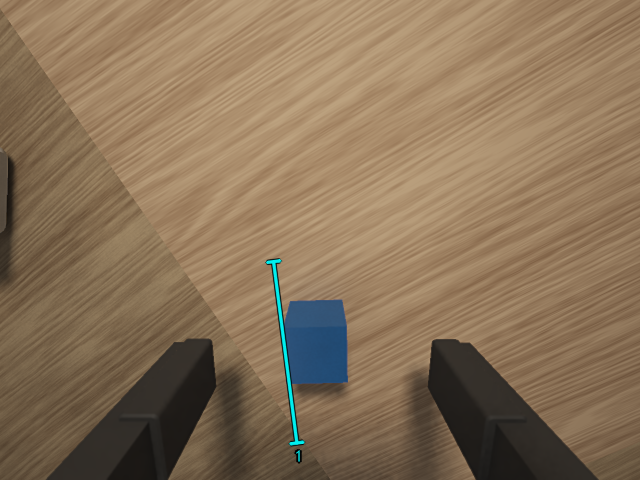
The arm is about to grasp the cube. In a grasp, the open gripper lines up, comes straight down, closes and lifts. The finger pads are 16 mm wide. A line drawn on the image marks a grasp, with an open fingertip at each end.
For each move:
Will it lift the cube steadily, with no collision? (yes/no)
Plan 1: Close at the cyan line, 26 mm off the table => no
